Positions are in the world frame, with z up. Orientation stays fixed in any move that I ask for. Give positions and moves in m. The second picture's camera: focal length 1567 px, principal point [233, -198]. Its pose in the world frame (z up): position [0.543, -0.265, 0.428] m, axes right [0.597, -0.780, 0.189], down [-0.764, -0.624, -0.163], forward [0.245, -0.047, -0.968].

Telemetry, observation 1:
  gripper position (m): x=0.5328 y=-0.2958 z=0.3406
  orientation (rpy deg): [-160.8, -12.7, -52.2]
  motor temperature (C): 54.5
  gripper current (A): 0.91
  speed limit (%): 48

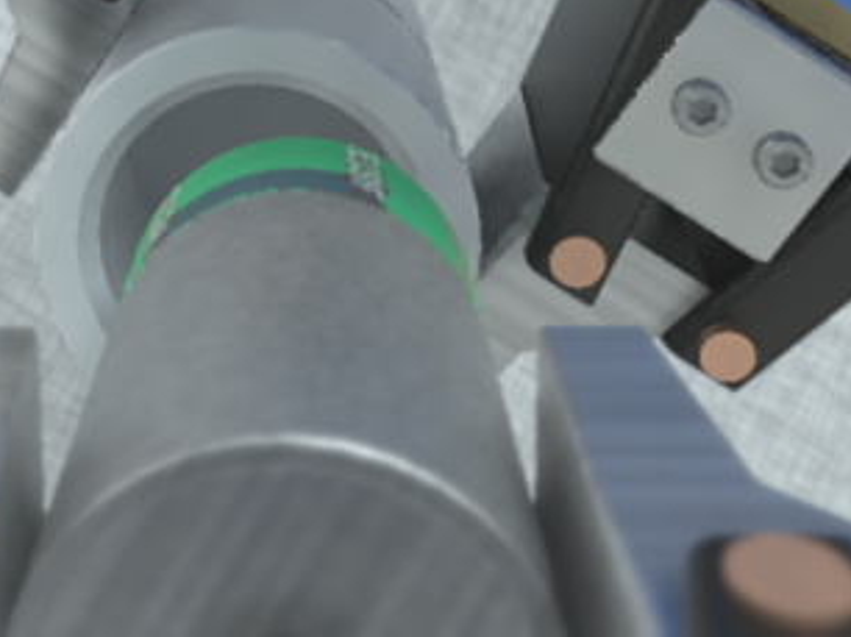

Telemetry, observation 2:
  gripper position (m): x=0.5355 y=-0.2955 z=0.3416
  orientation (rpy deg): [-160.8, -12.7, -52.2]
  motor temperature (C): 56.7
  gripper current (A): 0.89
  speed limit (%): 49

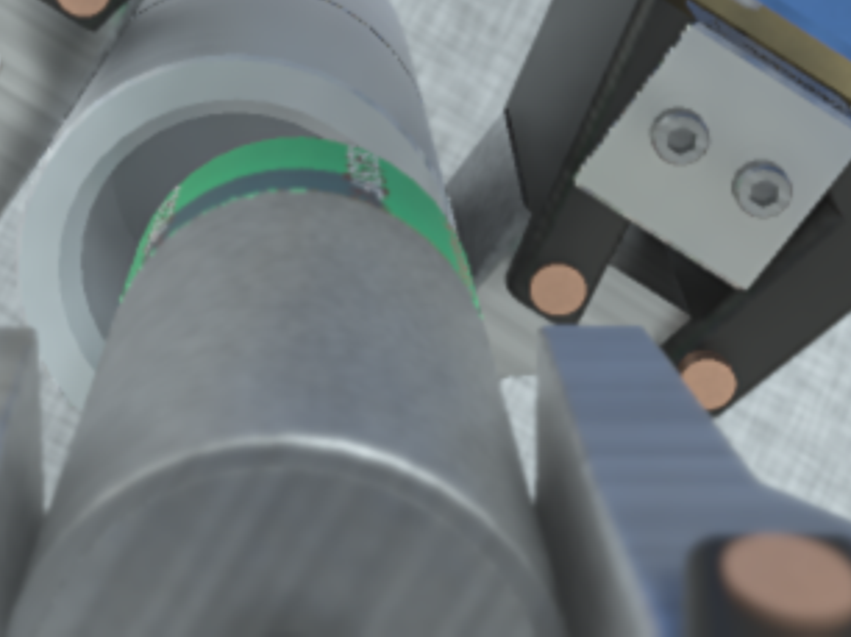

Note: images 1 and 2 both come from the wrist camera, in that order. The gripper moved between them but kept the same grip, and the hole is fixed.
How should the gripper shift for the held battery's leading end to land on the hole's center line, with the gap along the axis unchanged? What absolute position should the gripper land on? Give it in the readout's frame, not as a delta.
x=0.5308 y=-0.2929 z=0.3398
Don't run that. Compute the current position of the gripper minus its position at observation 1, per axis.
x=0.0027 y=0.0003 z=0.0010
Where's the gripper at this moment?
x=0.5355 y=-0.2955 z=0.3416
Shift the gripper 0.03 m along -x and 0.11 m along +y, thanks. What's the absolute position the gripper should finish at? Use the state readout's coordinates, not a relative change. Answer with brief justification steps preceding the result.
Now at x=0.5355 y=-0.2955 z=0.3416
Move by x=-0.0300 y=0.1100 z=0.0000
x: 0.5355 - 0.0300 = 0.5055
y: -0.2955 + 0.1100 = -0.1855
z: 0.3416 + 0.0000 = 0.3416
Answer: x=0.5055 y=-0.1855 z=0.3416
